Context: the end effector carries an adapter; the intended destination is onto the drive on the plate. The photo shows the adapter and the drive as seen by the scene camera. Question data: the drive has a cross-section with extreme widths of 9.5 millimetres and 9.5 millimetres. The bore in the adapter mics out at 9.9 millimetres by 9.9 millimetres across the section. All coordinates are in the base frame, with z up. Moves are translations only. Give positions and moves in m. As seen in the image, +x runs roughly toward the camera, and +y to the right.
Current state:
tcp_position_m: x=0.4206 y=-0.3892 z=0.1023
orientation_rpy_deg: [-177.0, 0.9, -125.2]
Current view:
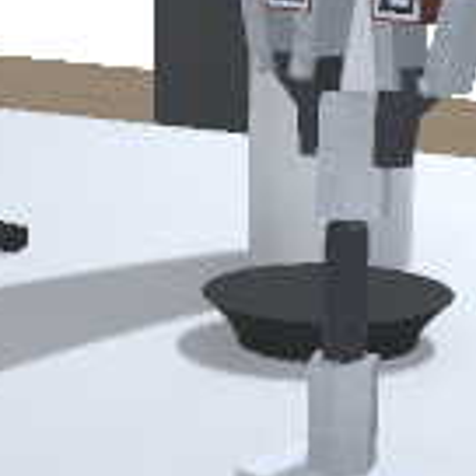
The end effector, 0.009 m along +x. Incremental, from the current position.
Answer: x=0.0090 y=0.0000 z=0.0000
